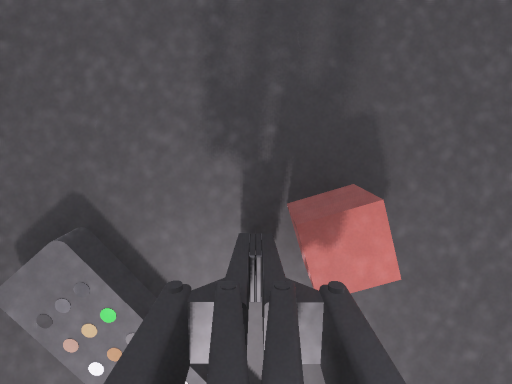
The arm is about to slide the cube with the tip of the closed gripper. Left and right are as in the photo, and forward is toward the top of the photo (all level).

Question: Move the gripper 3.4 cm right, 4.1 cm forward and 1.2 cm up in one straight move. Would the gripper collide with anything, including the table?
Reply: Yes
